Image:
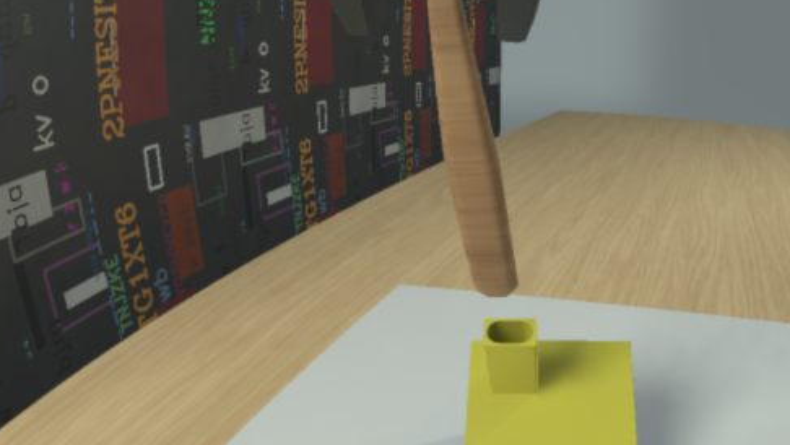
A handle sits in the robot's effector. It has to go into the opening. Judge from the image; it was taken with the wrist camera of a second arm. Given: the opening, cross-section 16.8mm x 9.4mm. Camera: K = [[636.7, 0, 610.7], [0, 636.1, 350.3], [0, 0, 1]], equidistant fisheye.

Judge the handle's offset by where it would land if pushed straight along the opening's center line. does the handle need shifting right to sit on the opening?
yes

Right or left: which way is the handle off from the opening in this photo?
It's off to the left.

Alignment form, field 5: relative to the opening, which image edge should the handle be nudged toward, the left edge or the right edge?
Right edge

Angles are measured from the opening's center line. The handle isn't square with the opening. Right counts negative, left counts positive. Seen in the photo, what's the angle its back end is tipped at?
4°

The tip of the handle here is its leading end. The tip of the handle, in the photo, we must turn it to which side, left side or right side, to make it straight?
left

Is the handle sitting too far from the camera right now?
Yes

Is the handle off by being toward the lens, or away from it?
Away from the lens, 4.1 mm.

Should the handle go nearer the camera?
Yes

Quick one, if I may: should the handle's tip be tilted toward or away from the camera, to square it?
Away

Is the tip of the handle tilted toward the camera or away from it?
toward
